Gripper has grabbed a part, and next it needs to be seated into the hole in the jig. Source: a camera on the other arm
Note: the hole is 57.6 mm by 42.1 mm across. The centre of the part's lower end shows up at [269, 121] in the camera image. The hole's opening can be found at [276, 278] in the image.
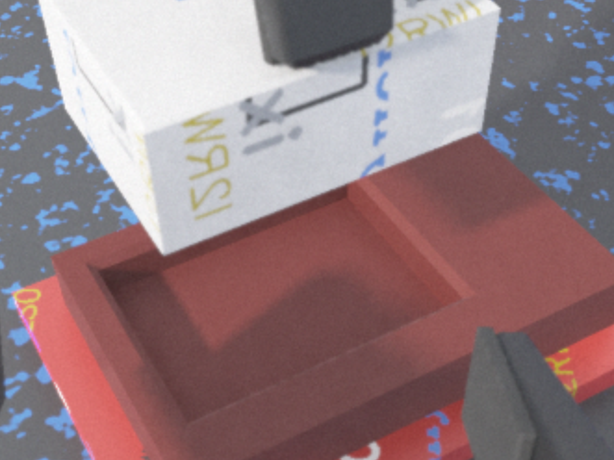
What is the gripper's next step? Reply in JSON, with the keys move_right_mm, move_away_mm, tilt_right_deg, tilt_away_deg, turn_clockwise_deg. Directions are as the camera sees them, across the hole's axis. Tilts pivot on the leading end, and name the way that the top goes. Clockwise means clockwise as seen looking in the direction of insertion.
{"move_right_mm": -0.1, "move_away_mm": 0.0, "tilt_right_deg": 0, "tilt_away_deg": 0, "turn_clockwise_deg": 0}
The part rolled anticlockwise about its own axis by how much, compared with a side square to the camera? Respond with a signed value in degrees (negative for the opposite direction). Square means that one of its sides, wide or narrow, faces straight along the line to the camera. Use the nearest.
26.4
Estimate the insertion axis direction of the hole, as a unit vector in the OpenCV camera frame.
[0.03, 0.64, 0.76]
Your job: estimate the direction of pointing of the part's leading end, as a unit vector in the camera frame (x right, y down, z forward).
[0.03, 0.65, 0.76]
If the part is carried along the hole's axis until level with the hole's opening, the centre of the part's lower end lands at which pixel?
[277, 278]
